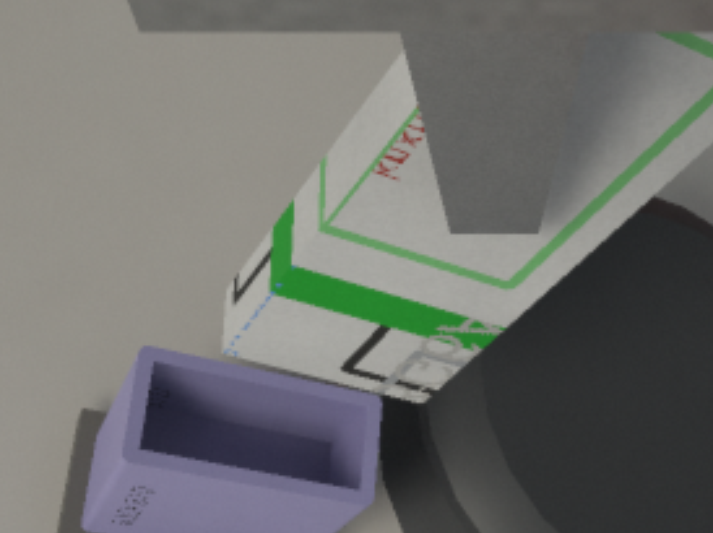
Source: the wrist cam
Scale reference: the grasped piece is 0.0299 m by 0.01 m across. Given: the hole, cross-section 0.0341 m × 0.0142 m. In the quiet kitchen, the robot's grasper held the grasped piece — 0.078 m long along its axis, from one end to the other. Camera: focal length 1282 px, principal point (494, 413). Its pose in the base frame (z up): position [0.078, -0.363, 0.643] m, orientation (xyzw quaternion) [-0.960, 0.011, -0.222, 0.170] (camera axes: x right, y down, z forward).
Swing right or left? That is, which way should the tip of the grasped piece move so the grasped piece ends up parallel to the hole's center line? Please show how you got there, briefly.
Tip at (325, 350)
50 mm back along its center line: (516, 141)
If it were straight, that would be at (470, 174)
The difference has a component of 49.6 px right
At about 8.64 px/mm, that's 49.6 / 8.64 = 5.7 mm
Its top leans asin(5.7 / 50) = 7° that way, so its tip points left
=> right

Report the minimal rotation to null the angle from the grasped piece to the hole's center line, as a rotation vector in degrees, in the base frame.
[6, -7, 0]

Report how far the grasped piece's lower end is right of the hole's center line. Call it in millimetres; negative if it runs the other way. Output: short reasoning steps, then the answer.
Tip at (325, 350), hole at (258, 427)
Gap along the axis ≈ 23.5 mm
Pushed straight in, it lands at (277, 407)
Its miss has a component of 17.6 px right
Scale that way ≈ 6.42 px/mm
Offset = 17.6 / 6.42 = 2.7 mm
=> 2.7

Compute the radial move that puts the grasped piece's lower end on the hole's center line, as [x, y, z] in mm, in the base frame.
[-3.1, -3.4, 0.0]

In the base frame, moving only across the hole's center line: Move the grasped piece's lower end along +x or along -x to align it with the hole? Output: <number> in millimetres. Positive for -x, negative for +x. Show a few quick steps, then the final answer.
Move right ≈ -2.7 mm, along [0.99, -0.11, 0.00]
Move down in the image ≈ 3.8 mm, along [-0.11, -0.99, 0.00]
x: -2.7 × 0.99 + 3.8 × -0.11 = -3.1 mm
=> 3.1

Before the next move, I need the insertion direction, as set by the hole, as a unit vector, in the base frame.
[0.00, 0.00, -1.00]

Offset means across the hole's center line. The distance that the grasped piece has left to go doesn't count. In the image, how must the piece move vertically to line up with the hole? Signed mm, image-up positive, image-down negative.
-3.8 mm

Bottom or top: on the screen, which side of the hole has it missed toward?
top

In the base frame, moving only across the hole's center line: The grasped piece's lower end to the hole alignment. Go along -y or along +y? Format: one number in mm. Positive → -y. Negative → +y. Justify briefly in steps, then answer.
Move right ≈ -2.7 mm, along [0.99, -0.11, 0.00]
Move down in the image ≈ 3.8 mm, along [-0.11, -0.99, 0.00]
y: -2.7 × -0.11 + 3.8 × -0.99 = -3.5 mm
=> 3.5

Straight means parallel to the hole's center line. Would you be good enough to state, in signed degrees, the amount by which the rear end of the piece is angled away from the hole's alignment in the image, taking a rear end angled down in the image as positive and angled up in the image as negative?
-7°

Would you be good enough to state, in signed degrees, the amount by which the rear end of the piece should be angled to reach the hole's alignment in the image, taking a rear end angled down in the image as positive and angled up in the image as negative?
+7°
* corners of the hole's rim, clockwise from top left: (153, 361), (367, 407), (360, 490), (139, 449)
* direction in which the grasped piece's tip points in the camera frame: [-0.52, 0.42, 0.74]
